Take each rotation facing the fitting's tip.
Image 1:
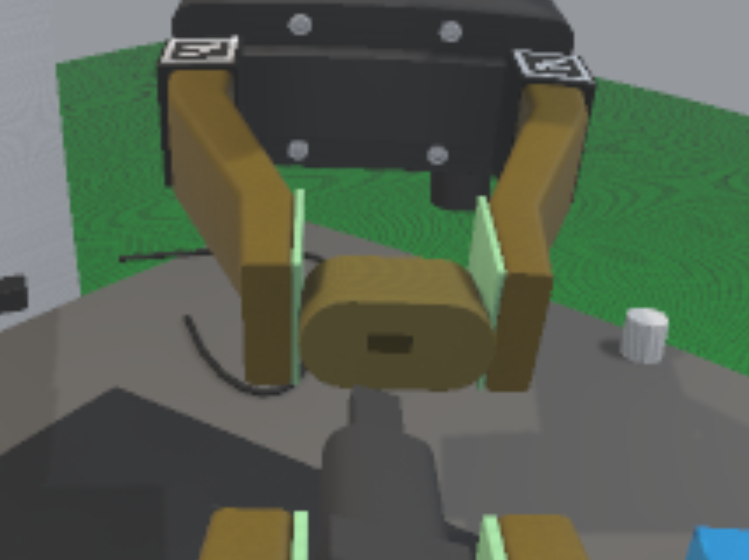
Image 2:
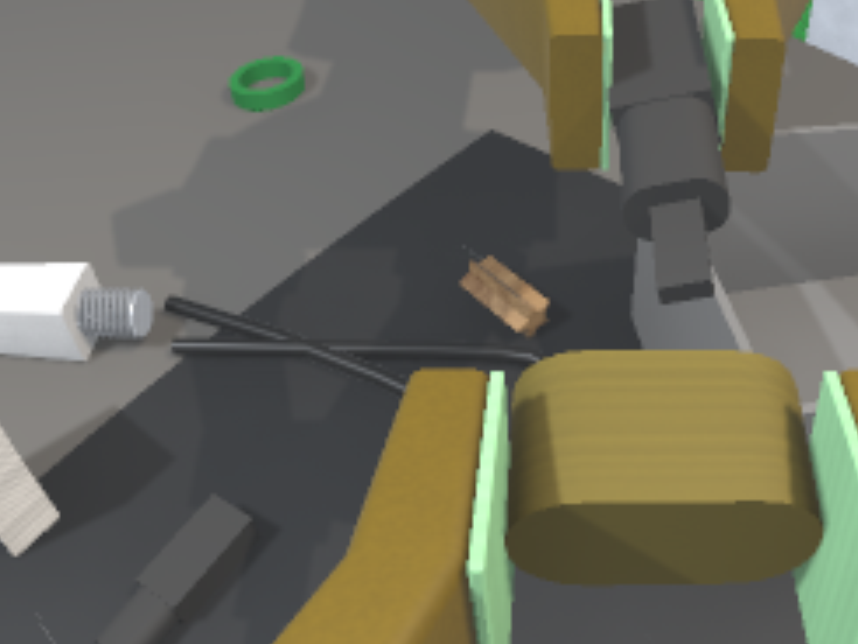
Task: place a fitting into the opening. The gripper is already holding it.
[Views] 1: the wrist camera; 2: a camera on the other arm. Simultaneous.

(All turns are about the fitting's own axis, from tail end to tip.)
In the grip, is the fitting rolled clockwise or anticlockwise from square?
Anticlockwise
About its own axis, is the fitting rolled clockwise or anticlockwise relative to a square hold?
Anticlockwise
